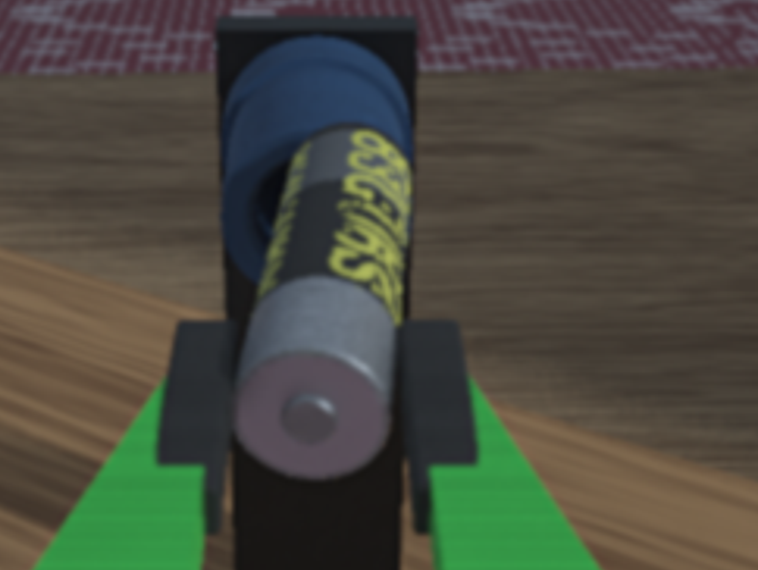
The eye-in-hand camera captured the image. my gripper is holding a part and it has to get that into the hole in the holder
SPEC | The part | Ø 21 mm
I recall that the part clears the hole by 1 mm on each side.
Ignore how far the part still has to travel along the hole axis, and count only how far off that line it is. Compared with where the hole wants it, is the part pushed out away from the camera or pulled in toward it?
Pulled in

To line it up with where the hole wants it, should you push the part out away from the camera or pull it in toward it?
Push out

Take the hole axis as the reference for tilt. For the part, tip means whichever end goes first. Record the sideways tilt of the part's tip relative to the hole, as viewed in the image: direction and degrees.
Right, 6°

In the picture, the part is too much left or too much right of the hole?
Too much right

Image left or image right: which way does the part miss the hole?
Image right

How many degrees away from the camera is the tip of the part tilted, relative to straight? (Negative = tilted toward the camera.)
-2°

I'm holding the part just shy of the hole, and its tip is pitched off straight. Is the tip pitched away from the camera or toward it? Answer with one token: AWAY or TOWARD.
TOWARD

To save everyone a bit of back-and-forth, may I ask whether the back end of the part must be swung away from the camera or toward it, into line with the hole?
Toward
